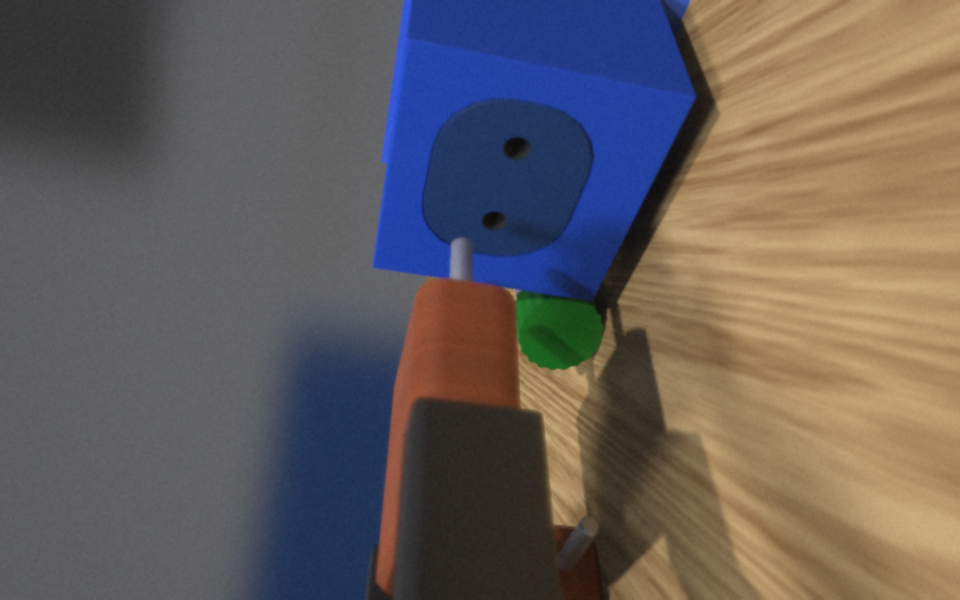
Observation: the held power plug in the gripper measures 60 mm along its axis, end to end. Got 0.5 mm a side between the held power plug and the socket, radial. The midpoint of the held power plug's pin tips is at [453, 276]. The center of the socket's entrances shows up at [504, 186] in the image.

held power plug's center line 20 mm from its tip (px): [450, 352]
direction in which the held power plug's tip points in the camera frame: [0.00, -0.75, 0.67]
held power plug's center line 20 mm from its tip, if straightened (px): [450, 352]
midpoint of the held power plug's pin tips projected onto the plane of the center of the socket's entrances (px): [454, 243]
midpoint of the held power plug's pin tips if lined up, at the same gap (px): [506, 220]
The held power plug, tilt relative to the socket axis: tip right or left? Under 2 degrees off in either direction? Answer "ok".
ok
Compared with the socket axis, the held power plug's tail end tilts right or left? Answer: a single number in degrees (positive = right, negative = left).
0
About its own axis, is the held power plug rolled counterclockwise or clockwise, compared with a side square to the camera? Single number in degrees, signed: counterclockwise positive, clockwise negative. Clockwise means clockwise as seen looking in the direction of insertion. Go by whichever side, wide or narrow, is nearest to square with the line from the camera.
-10
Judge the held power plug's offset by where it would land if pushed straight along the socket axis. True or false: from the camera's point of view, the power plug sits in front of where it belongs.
False
